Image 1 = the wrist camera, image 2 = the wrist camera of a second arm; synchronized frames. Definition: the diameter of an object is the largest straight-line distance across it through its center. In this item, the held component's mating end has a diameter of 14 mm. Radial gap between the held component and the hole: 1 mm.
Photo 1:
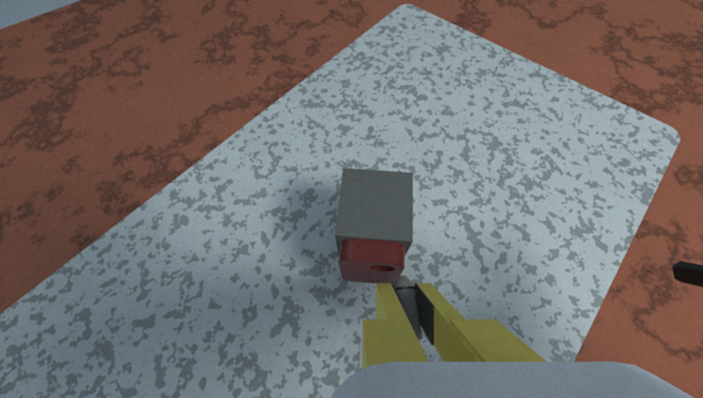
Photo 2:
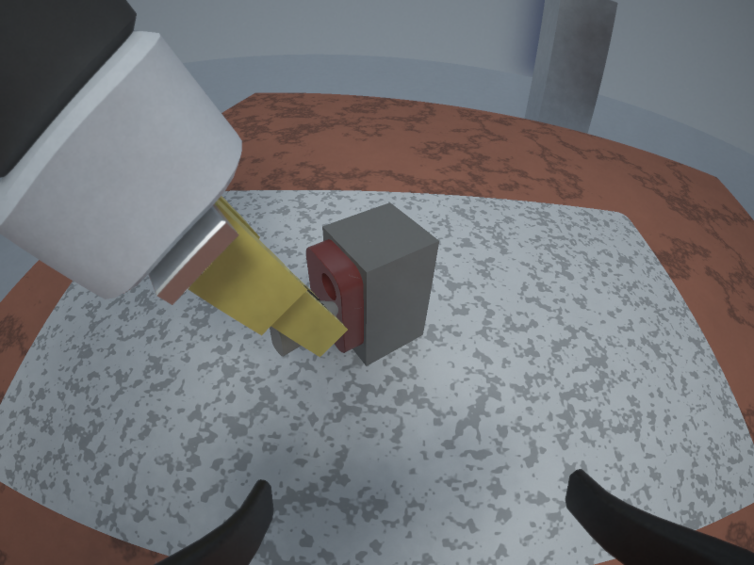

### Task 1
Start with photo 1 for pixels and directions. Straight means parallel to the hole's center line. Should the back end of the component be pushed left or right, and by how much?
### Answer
Left, 10°
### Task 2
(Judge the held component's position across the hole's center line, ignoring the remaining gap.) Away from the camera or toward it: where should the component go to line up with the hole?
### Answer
Toward it
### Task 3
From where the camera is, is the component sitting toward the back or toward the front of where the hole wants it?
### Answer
back
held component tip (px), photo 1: (401, 277)
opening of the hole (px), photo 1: (382, 268)
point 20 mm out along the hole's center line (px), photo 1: (380, 302)
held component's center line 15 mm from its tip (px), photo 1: (405, 301)
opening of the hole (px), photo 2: (328, 286)
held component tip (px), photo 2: (334, 307)
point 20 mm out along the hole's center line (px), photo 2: (295, 301)
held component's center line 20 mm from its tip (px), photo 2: (303, 325)
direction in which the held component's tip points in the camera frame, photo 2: [0.72, -0.41, 0.56]
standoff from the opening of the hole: 0.4 cm
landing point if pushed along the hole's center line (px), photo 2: (340, 304)
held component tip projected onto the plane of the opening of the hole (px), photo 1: (401, 271)
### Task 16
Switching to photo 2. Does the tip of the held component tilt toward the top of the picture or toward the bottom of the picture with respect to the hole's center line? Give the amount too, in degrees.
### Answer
up, 4°
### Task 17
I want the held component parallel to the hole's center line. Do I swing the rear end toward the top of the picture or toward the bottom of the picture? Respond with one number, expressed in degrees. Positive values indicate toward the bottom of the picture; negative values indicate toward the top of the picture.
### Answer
-4
